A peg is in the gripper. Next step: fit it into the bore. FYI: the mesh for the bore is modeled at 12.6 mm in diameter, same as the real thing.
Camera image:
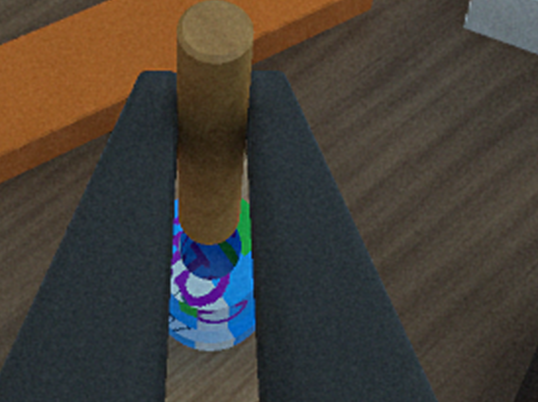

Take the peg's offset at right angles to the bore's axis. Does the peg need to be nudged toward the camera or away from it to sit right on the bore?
Away from it

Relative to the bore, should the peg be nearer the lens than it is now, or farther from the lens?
Farther

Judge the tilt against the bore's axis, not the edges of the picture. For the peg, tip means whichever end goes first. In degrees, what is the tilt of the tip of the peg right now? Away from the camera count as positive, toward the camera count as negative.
-5.3°
